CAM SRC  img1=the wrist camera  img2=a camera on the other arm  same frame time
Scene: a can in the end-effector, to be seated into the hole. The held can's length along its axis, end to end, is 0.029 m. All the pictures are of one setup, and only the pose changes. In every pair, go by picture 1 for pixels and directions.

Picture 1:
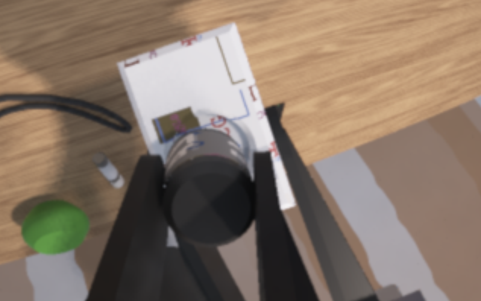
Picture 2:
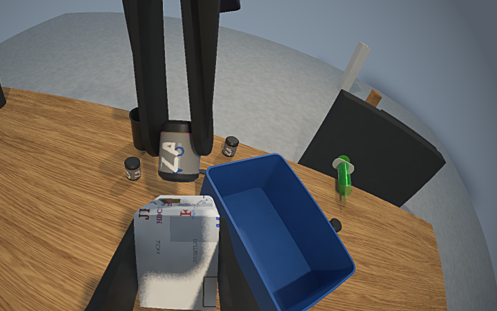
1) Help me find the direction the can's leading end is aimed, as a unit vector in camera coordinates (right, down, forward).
[-0.11, -0.18, 0.98]

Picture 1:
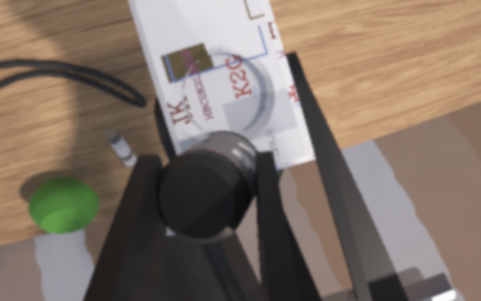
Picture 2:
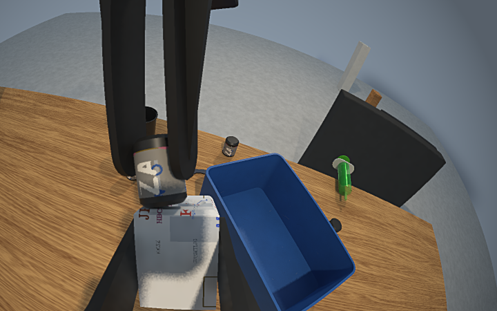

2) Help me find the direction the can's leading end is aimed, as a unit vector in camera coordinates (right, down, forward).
[0.19, -0.09, 0.98]

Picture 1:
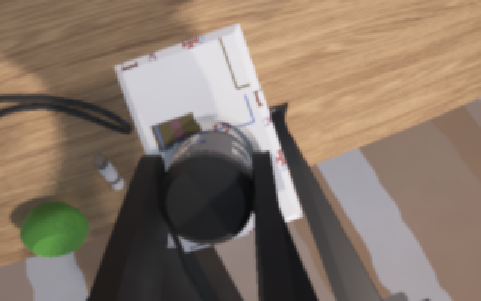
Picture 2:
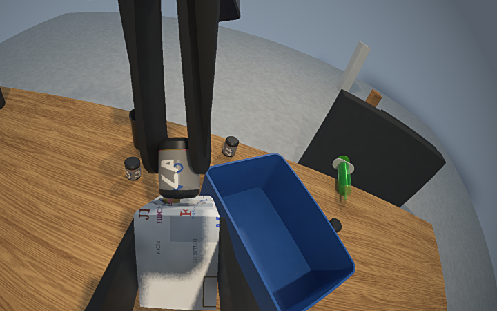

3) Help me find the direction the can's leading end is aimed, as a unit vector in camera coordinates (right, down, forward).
[0.00, -0.11, 0.99]

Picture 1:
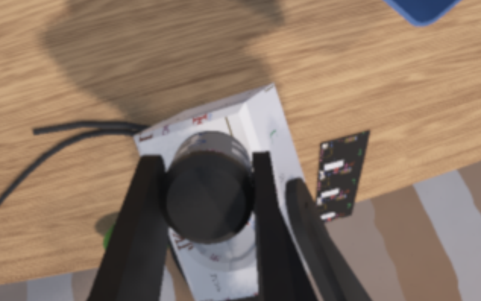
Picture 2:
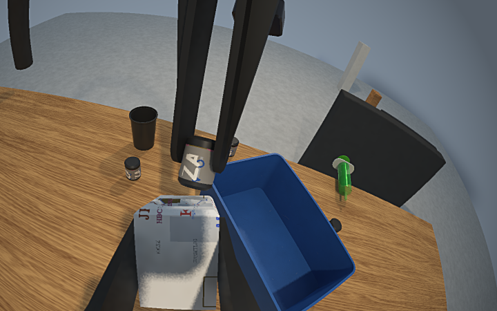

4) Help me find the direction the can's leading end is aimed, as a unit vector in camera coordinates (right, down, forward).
[0.00, -0.10, 0.99]
